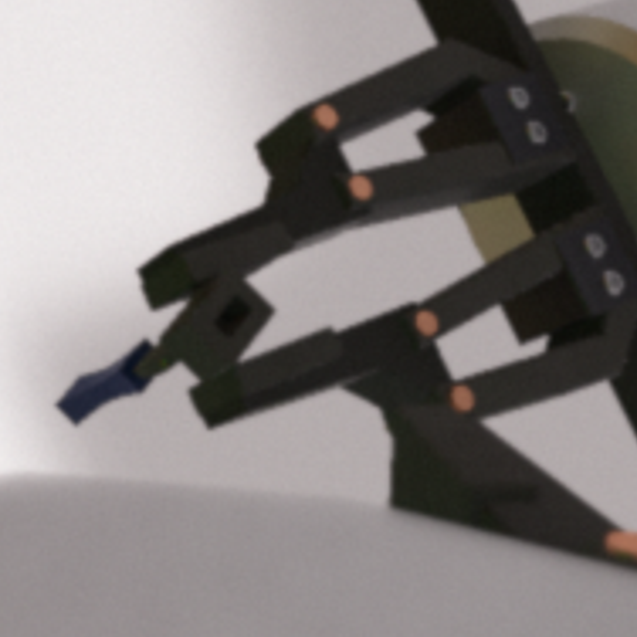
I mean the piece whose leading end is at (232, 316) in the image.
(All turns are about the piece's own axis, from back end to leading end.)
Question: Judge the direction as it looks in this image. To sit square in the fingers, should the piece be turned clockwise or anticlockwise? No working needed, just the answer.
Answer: Clockwise
